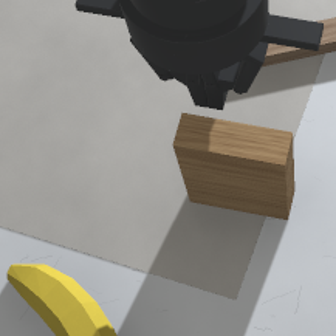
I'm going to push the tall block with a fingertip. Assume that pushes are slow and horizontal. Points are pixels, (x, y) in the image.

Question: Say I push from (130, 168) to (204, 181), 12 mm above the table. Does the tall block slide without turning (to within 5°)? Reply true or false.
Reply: true
